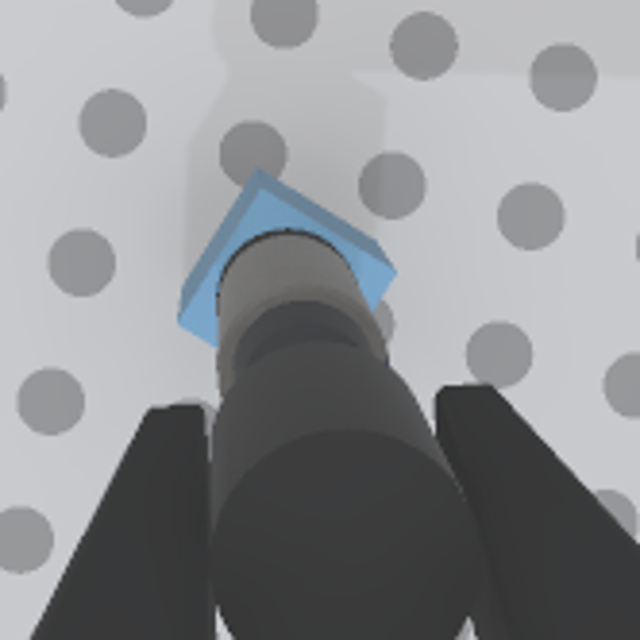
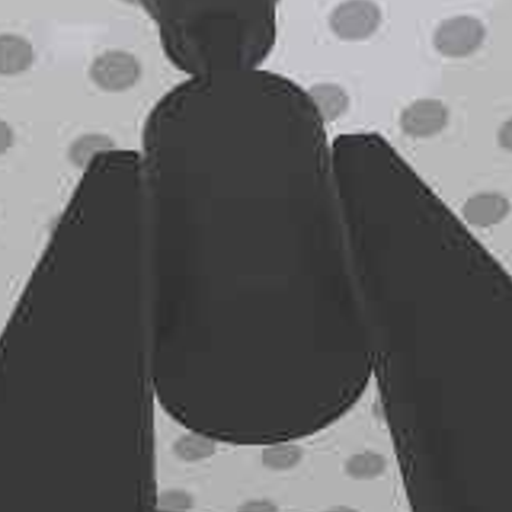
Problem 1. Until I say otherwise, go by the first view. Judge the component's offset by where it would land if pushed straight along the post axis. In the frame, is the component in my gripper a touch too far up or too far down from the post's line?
down
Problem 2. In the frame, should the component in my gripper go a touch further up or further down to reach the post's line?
up
